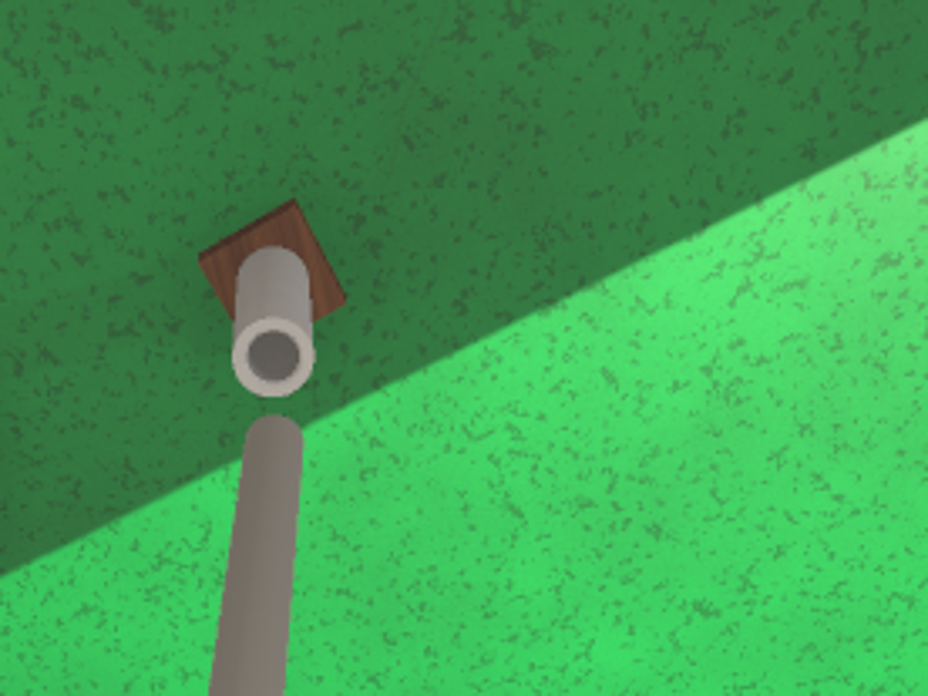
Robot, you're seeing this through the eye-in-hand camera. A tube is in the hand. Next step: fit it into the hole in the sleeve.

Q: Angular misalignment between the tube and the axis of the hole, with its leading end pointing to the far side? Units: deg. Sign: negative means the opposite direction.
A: -4.2
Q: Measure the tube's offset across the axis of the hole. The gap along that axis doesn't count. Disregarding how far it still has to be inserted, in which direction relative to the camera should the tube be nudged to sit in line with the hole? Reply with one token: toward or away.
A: away
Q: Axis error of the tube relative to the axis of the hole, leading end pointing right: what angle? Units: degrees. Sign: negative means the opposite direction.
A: +3.3
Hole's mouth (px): [273, 358]
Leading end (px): [274, 441]
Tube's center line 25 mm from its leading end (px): [263, 538]
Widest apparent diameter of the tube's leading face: 59 px
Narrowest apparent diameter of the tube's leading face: 52 px
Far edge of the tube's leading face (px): [274, 467]
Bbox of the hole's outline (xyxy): [247, 332, 299, 383]
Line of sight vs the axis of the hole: 21.3 deg
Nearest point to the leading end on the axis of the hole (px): [273, 459]
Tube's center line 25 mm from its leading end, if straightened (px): [275, 526]
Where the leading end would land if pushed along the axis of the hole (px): [274, 342]
